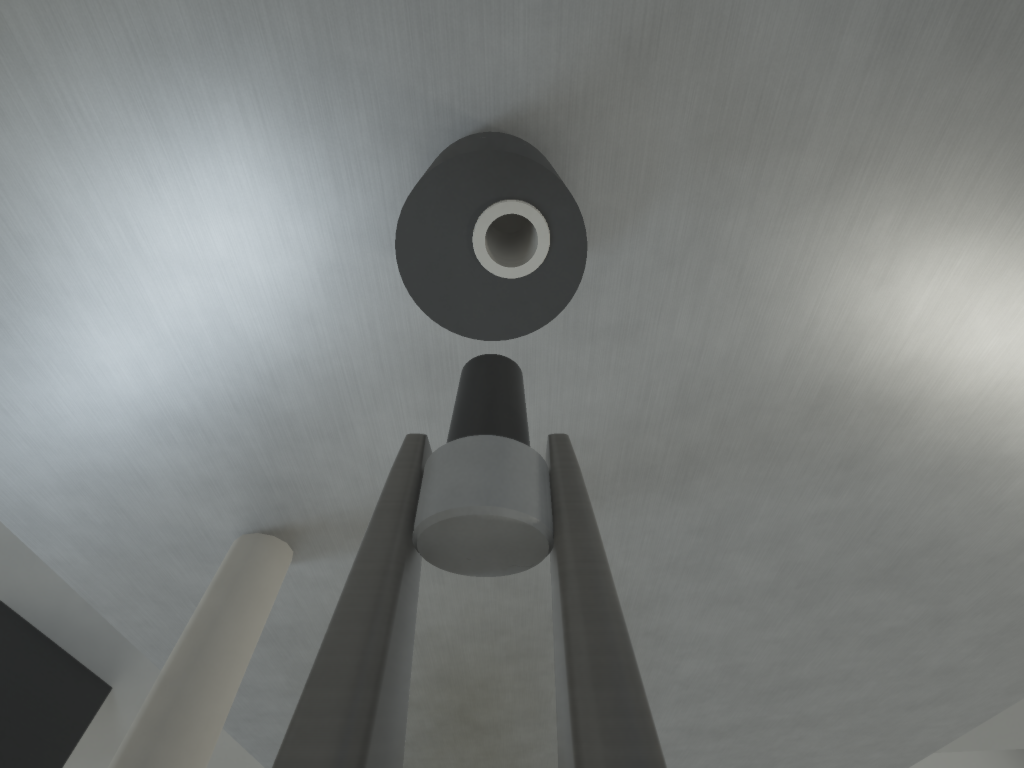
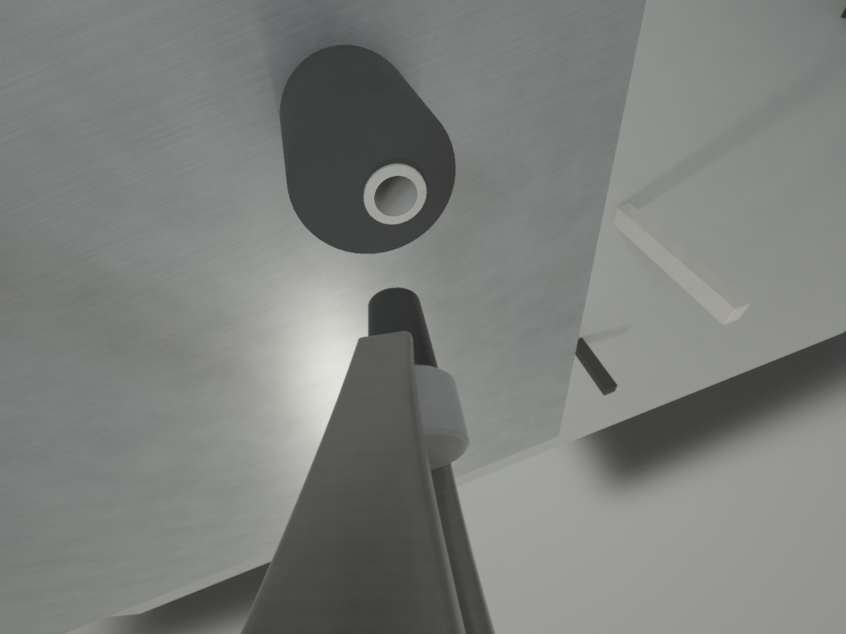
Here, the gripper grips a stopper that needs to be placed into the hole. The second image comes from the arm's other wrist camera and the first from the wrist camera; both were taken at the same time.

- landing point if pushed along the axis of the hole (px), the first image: x=492, y=282
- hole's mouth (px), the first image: x=511, y=241
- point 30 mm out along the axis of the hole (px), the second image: x=414, y=237
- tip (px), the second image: x=394, y=306
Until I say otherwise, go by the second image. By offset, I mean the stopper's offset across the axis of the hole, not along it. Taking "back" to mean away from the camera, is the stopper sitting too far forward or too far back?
too far forward
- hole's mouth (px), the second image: x=396, y=197
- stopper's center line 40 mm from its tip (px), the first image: x=484, y=515
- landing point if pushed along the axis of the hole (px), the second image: x=357, y=196
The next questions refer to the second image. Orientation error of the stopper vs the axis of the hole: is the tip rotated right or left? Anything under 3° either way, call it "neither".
right
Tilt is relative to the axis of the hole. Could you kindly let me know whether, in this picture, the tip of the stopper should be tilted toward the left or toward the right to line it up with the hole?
The tip should be tilted toward the left.
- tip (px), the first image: x=491, y=377
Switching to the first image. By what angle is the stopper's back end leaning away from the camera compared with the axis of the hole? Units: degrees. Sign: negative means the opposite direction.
8
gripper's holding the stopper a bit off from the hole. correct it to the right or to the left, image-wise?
to the right
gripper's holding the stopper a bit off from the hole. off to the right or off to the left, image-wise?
to the left
